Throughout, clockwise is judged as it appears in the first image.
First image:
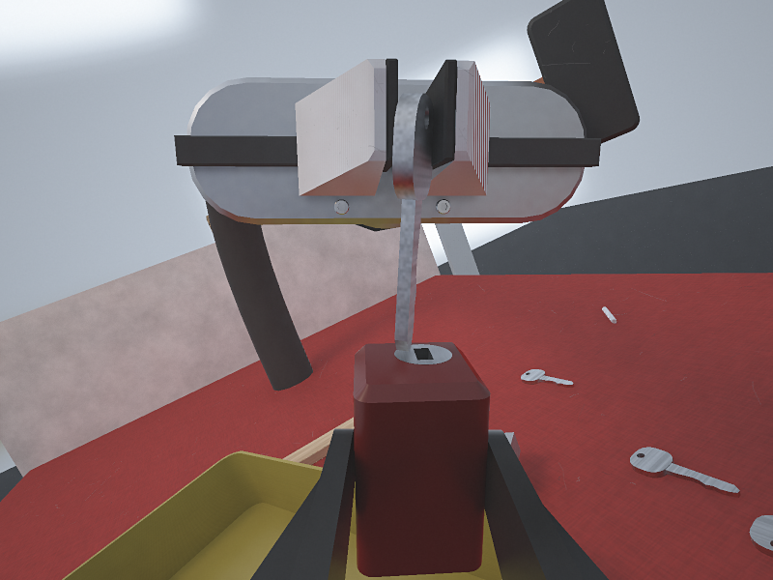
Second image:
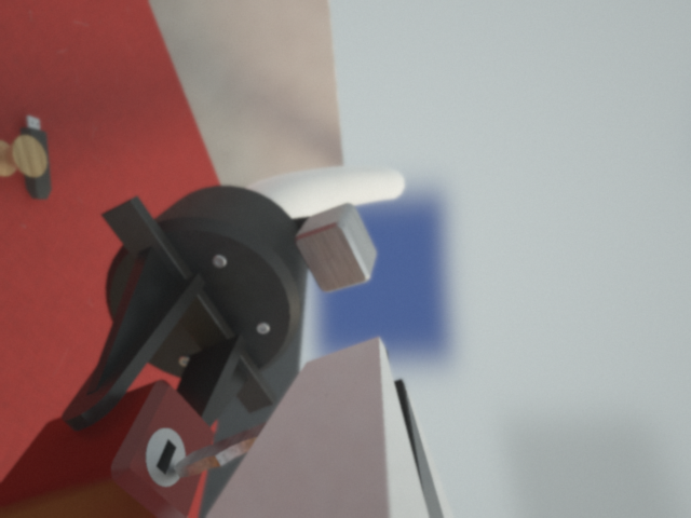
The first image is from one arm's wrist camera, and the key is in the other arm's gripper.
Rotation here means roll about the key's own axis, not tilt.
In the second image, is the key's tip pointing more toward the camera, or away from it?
Away
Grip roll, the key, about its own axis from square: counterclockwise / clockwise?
Clockwise
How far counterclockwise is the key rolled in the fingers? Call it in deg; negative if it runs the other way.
-19.7
